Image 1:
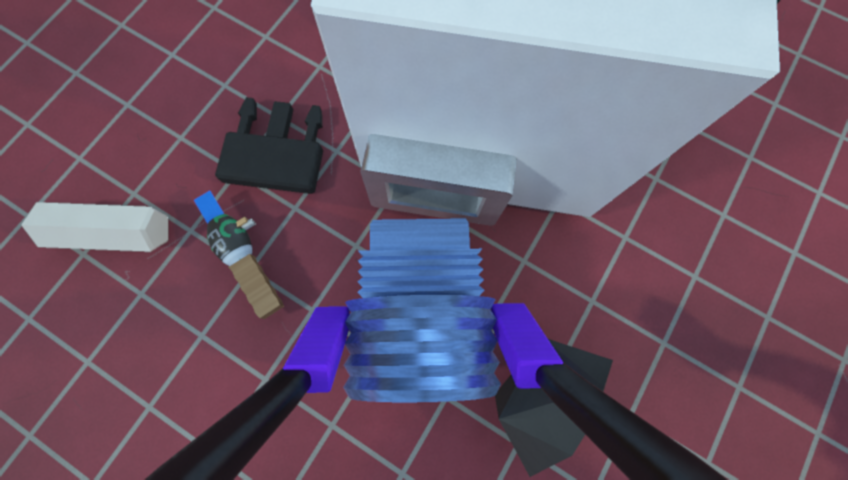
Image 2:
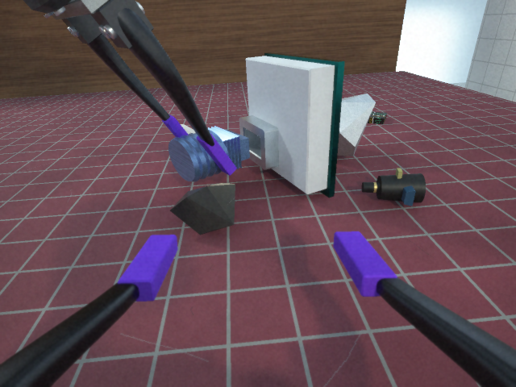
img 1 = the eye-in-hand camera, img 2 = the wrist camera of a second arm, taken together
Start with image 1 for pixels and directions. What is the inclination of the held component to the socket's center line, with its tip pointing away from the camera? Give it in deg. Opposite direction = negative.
0.5
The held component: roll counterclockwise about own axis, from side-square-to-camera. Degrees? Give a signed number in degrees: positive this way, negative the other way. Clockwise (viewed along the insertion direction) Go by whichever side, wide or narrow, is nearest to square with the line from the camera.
-1.1
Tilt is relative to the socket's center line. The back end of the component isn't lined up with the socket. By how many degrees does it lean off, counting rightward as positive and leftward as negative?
+10.7°
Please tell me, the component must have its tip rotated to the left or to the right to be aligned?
To the right.
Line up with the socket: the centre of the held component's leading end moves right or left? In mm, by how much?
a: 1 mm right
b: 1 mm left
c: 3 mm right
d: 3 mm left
c
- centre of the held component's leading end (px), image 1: x=418, y=226
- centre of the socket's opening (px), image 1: x=434, y=200
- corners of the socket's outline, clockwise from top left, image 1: x=387, y=183, x=483, y=198, x=475, y=216, x=390, y=202
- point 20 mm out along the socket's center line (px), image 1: x=423, y=262
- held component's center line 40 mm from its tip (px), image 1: x=421, y=361
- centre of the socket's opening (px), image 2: x=251, y=142
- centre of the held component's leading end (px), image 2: x=239, y=143
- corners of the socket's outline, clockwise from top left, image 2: x=243, y=128, x=259, y=137, x=260, y=158, x=244, y=147
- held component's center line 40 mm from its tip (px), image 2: x=192, y=157
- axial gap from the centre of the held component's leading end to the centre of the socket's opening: 9 mm
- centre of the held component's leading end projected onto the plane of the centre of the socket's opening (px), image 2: x=250, y=140
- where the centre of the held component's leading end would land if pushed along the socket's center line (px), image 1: x=424, y=198
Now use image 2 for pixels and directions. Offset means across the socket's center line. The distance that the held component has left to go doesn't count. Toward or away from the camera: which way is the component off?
Away from the camera
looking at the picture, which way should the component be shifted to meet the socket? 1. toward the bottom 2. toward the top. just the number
1
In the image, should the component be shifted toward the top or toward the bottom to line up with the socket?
Toward the bottom
